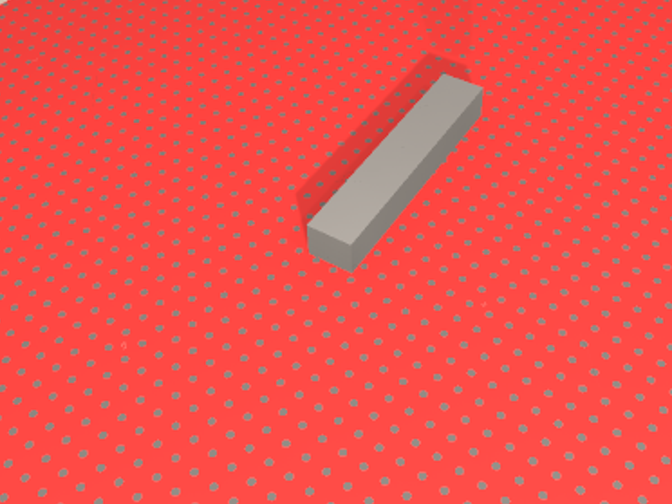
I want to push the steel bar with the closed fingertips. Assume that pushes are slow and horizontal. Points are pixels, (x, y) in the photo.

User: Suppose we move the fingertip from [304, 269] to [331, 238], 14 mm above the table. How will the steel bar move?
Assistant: It slides along with almost no turn.
